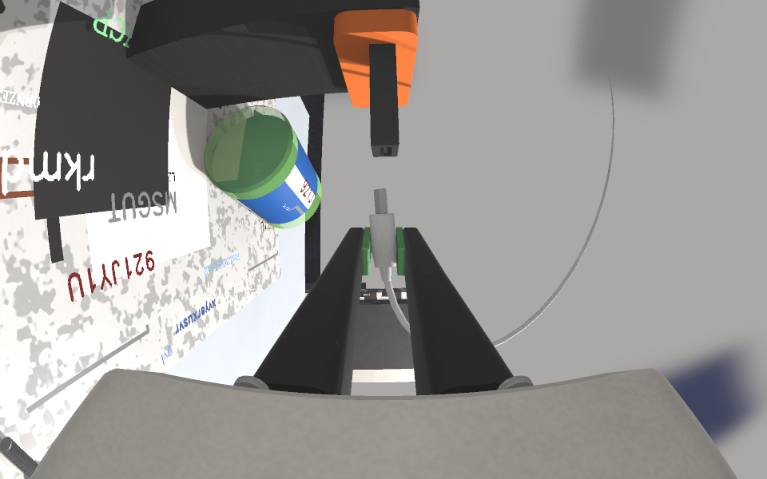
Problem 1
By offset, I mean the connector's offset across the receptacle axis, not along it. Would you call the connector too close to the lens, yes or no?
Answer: No

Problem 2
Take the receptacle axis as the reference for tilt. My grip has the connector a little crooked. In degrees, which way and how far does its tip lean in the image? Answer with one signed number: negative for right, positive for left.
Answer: 2.7°

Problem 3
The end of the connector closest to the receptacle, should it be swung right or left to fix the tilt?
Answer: It should be swung right.

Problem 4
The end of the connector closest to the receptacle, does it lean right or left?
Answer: It leans left.

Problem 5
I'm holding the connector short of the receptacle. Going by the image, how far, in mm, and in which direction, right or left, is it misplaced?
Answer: 2.2 mm, left

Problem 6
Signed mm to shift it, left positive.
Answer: -2.2 mm

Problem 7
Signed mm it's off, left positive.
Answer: 2.2 mm
